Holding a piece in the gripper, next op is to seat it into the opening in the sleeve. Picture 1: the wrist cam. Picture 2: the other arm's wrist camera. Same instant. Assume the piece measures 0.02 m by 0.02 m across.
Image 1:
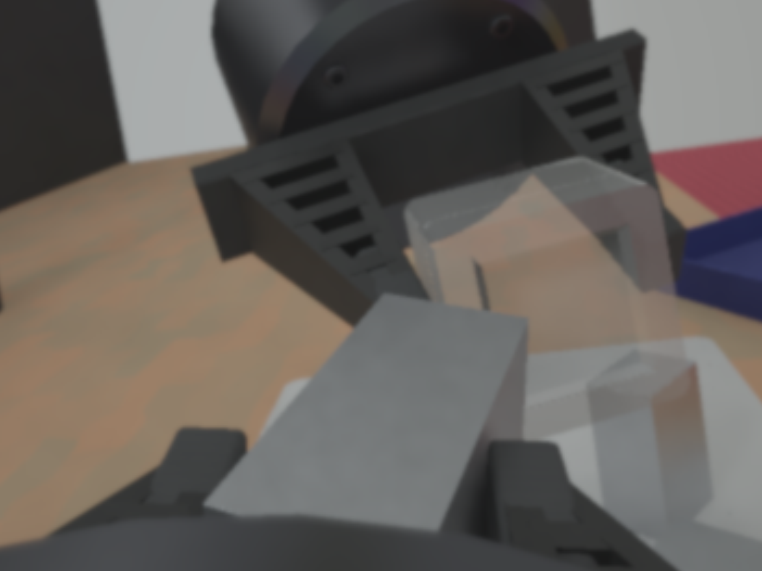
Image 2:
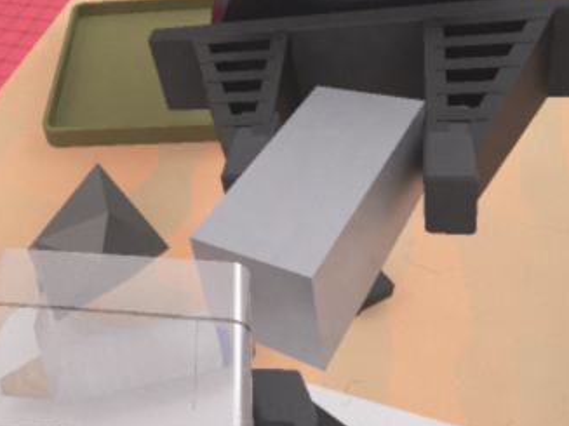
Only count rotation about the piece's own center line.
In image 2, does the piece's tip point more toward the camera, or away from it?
Toward
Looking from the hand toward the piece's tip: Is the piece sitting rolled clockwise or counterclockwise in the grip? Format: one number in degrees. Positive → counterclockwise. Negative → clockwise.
1
